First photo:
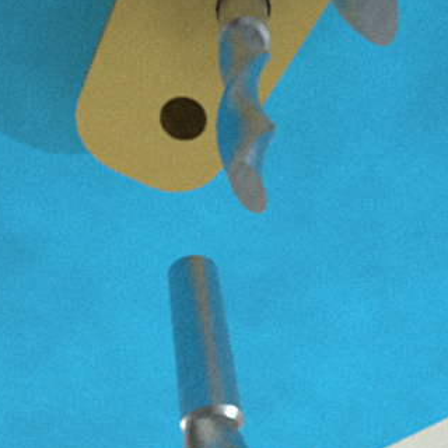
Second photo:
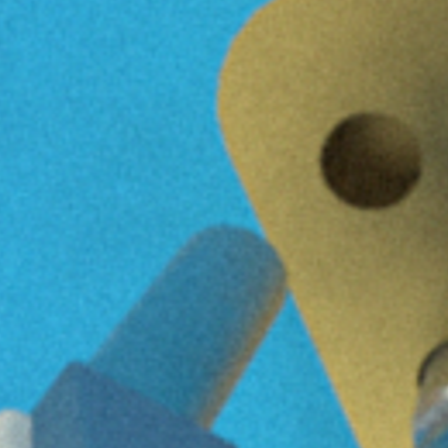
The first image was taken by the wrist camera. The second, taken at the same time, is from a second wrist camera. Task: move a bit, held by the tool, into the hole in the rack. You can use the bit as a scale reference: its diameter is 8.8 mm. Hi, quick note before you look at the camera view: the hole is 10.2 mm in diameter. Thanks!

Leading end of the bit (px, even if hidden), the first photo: [192, 271]
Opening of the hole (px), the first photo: [183, 119]
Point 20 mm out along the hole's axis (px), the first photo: [178, 174]
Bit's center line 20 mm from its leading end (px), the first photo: [204, 359]
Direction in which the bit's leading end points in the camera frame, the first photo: [-0.12, -0.75, 0.65]
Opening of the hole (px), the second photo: [370, 161]
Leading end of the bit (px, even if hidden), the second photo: [233, 275]
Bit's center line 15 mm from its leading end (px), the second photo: [176, 357]
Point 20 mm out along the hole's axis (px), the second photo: [342, 202]
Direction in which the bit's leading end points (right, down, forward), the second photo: [0.38, -0.35, 0.85]
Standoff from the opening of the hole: 43 mm
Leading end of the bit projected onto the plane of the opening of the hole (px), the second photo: [321, 168]
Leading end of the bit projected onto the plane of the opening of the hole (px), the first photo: [200, 134]
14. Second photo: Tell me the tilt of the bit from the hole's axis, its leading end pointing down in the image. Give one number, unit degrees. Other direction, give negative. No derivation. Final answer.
-7
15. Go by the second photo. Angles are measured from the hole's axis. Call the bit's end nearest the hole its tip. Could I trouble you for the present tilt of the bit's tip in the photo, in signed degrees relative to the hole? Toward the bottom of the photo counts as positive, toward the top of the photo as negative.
-7°
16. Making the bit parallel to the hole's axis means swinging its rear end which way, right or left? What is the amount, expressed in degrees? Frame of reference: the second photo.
3° right
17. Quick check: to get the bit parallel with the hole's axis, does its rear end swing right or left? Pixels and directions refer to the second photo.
Right
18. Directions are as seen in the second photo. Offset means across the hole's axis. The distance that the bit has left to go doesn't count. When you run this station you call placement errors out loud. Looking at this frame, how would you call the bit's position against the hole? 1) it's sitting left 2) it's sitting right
1
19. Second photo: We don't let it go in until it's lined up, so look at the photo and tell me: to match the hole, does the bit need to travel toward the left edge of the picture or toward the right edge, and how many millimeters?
Toward the right edge, 5 mm
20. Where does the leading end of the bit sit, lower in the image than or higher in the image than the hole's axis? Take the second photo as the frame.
Lower
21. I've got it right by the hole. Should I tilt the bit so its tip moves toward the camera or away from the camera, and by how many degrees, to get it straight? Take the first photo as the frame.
Tip toward the camera, 3°
